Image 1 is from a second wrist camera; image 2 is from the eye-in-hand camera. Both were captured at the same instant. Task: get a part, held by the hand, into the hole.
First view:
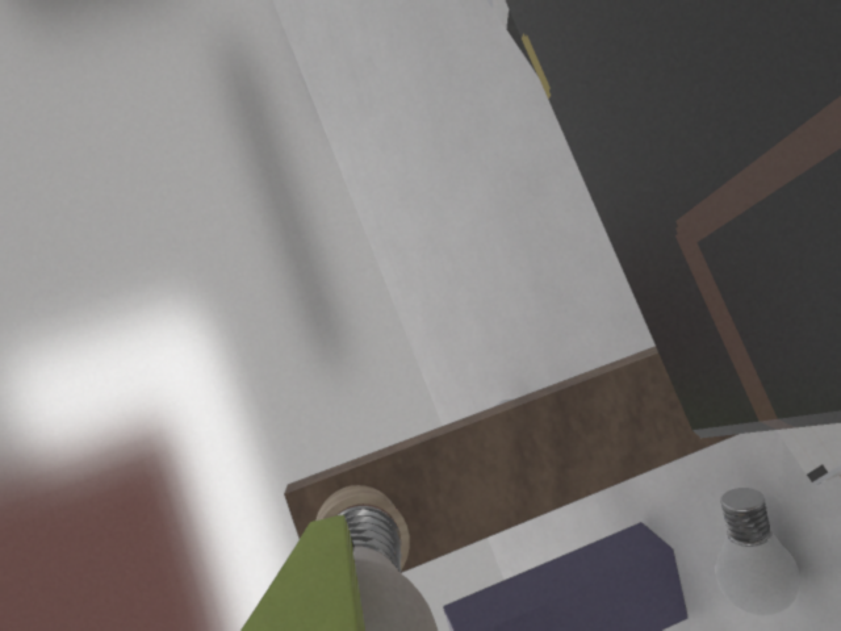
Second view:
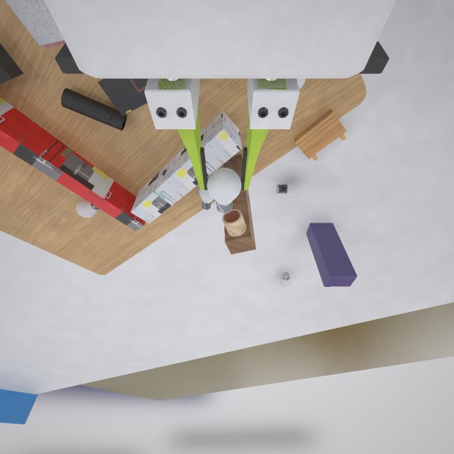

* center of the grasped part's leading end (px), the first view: [364, 538]
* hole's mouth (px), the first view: [362, 543]
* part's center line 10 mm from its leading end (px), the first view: [358, 577]
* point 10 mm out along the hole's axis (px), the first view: [366, 556]
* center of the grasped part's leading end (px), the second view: [224, 207]
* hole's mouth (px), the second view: [231, 216]
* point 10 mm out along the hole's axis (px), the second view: [227, 207]
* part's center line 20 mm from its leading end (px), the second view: [224, 190]
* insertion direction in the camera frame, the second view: [0.30, 0.66, 0.69]
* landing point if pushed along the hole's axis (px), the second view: [228, 216]
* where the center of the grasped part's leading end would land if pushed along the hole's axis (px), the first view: [359, 527]
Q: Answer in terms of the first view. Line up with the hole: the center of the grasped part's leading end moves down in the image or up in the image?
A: down
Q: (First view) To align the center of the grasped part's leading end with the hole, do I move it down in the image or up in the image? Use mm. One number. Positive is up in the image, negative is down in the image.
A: -2.6
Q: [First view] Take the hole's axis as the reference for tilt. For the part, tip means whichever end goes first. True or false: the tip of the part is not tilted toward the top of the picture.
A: False
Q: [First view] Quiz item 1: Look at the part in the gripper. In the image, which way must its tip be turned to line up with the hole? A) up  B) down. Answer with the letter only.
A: B
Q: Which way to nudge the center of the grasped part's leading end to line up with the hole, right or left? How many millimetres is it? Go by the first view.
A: 0.5 mm right
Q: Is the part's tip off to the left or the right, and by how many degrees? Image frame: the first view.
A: The right, 8°
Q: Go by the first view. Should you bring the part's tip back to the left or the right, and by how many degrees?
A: The left, 8°
